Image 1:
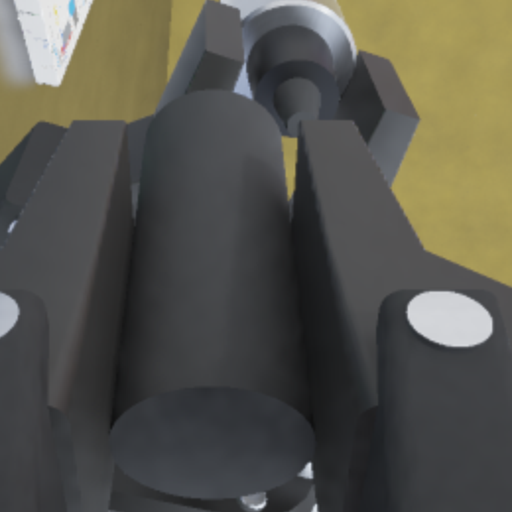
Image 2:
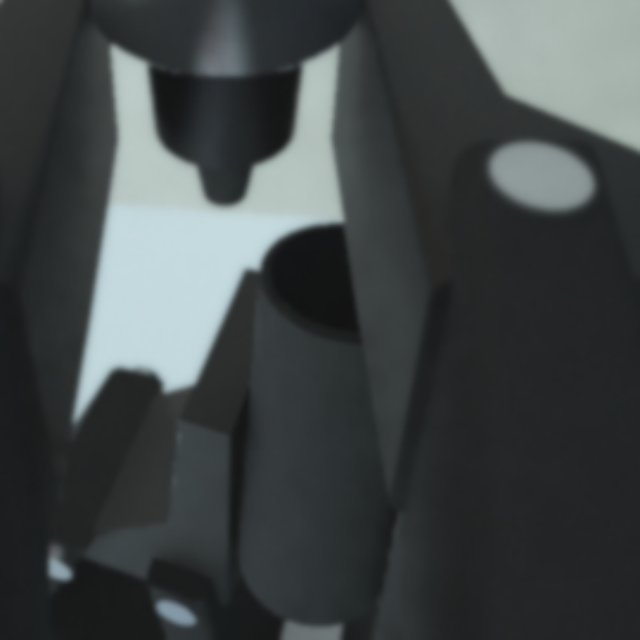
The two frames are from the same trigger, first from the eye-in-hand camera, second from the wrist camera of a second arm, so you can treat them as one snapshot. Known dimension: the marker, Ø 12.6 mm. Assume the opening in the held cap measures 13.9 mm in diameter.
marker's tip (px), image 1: (302, 125)
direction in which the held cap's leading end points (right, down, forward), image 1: [0.01, -0.66, 0.75]
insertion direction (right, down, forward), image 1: [0.00, -0.56, 0.83]
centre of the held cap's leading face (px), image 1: (213, 147)
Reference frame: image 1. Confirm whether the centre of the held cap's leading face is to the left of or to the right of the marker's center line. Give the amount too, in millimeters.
11 mm left
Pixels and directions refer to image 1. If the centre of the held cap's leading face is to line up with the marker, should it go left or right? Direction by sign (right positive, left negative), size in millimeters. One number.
11
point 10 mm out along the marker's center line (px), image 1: (311, 165)
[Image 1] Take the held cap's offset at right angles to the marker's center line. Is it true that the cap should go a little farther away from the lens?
Yes
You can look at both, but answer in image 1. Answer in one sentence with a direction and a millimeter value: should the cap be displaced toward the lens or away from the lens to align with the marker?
It should be displaced 3 mm away from the lens.
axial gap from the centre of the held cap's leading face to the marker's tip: 8 mm
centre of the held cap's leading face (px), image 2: (349, 275)
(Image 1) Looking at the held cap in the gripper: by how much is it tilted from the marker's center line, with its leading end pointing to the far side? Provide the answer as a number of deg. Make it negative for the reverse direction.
-7.5
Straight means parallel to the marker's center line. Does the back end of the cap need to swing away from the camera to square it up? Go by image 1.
No
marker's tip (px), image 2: (225, 191)
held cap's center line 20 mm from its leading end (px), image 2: (327, 433)
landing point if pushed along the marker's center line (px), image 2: (356, 212)
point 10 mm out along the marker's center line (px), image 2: (225, 272)
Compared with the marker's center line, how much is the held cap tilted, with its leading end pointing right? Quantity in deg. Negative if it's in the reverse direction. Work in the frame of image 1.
1.2
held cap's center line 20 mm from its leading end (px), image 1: (212, 272)
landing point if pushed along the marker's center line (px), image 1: (213, 117)
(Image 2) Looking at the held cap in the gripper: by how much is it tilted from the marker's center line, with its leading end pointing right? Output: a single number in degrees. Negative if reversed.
1.6
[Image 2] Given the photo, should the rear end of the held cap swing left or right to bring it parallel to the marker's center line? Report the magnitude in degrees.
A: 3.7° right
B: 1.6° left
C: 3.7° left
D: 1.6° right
D
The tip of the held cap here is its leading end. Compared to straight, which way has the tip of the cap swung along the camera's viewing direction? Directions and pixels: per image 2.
Away from the camera
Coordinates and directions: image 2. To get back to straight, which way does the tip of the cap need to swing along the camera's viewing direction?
Toward the camera
